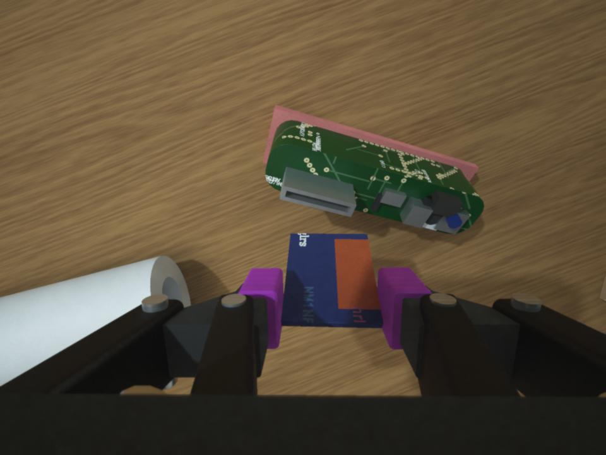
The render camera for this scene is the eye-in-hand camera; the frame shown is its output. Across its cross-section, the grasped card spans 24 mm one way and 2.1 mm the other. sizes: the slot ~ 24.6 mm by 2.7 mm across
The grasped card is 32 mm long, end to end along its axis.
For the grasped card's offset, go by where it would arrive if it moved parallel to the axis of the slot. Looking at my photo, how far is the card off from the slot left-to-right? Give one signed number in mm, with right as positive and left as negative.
+3 mm
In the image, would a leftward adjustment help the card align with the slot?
Yes
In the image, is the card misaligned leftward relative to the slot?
No
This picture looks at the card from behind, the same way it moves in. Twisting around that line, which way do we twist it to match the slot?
Clockwise.
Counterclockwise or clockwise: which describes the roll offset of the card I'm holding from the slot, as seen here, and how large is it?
Counterclockwise, 17°.
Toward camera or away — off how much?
1 mm toward the camera.
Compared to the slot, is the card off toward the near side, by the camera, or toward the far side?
Toward the near side, 1 mm.
